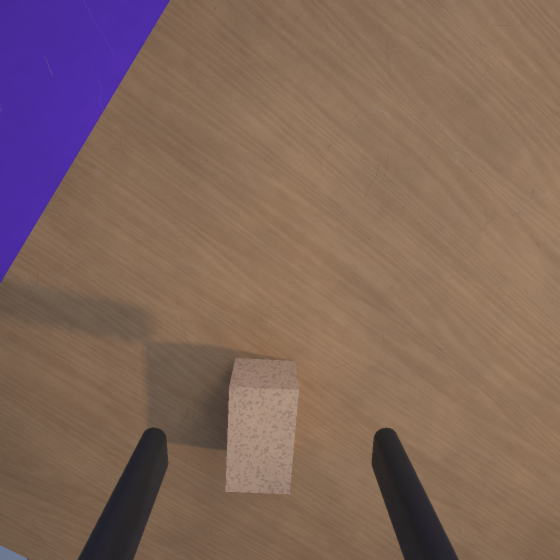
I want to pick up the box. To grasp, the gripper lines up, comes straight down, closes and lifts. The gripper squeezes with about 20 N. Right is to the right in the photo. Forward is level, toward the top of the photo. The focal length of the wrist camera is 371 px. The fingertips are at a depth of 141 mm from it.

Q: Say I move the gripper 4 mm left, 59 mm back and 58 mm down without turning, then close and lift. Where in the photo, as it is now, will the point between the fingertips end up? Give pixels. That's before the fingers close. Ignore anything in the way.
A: (265, 467)

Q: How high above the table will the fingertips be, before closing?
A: 10 mm

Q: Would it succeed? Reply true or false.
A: true

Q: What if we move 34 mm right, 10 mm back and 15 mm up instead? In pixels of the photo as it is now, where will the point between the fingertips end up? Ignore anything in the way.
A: (366, 501)

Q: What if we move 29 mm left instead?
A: (193, 450)

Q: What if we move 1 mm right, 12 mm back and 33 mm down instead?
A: (273, 422)
